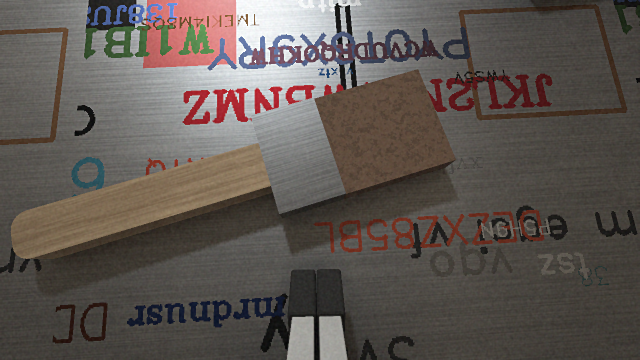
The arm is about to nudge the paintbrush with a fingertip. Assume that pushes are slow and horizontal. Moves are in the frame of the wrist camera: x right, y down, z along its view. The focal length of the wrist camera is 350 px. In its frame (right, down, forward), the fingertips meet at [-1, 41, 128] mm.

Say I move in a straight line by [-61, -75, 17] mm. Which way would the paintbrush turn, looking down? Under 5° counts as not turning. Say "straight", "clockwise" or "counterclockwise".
clockwise
